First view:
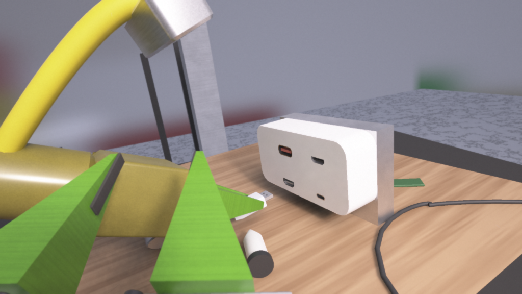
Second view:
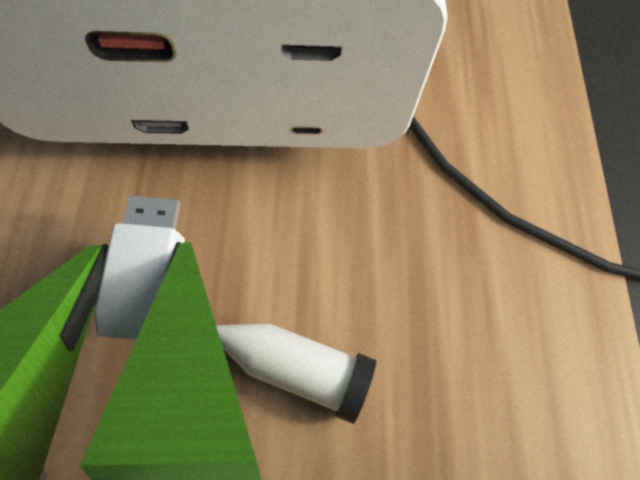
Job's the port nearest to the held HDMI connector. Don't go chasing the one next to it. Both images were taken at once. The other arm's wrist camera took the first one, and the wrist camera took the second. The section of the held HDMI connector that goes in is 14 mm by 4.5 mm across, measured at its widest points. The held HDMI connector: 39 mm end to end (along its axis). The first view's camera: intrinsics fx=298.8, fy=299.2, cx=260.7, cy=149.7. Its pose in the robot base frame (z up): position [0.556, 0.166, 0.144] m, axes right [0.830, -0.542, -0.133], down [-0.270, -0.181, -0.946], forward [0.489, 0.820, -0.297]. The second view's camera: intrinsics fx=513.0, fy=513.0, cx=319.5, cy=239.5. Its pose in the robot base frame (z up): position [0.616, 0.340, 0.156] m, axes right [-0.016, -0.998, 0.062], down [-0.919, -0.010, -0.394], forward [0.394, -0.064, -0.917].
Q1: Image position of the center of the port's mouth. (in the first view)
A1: (288, 182)

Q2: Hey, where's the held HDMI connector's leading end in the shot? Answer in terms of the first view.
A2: (270, 194)

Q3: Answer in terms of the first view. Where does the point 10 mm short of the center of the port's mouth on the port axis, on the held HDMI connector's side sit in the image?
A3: (280, 186)

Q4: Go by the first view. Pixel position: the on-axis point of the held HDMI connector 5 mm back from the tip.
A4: (265, 196)

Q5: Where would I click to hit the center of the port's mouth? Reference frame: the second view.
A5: (161, 127)

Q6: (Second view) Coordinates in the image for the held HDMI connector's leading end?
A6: (156, 200)

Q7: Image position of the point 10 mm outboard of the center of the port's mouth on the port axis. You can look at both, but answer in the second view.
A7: (157, 156)

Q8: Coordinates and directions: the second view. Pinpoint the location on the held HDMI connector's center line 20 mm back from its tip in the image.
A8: (142, 268)

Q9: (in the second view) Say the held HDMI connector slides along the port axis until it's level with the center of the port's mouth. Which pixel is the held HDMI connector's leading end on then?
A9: (164, 133)

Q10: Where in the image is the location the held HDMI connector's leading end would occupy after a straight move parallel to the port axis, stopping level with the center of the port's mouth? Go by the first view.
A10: (289, 186)

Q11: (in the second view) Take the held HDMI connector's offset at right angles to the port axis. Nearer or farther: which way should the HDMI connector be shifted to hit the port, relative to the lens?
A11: Nearer

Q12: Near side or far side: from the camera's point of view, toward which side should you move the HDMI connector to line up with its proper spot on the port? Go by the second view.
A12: Near side

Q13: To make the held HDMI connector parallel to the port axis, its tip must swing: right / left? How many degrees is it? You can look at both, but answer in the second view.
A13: 4° left

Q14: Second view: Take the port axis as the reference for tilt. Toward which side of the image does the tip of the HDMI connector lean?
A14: Right

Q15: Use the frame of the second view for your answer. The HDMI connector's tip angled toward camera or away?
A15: toward

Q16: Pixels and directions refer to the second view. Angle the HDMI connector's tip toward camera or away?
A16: away

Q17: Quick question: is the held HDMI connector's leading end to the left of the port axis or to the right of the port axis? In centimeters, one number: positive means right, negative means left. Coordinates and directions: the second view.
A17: 0.1

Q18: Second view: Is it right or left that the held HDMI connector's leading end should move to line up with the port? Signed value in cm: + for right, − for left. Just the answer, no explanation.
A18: -0.1

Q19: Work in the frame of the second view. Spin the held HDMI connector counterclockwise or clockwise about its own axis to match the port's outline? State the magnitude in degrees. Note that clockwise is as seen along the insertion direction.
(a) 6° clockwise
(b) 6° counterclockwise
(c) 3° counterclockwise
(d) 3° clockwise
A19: a
